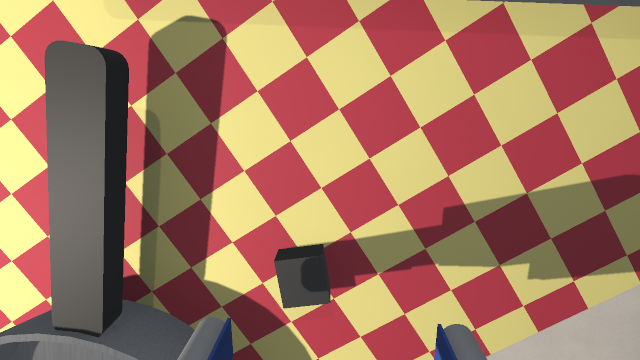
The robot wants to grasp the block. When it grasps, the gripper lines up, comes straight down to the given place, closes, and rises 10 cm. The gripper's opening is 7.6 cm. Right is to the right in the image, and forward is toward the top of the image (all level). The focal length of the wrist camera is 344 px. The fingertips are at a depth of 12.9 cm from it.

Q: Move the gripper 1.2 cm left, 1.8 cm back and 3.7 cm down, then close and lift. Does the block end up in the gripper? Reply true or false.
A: false

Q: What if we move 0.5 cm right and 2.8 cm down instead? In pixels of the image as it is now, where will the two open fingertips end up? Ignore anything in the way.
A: (260, 296) and (429, 300)

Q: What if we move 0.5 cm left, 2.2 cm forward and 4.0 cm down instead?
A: (242, 239) and (403, 242)
